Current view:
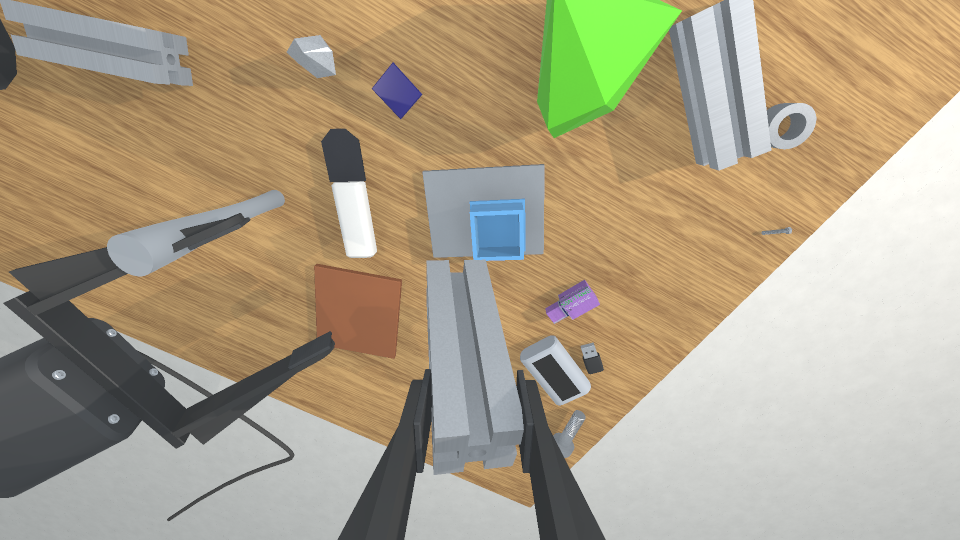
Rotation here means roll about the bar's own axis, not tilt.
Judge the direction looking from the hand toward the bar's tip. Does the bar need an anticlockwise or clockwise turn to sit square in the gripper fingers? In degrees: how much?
5 degrees anticlockwise
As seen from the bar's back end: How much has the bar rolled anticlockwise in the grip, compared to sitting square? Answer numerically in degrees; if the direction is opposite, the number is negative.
-5
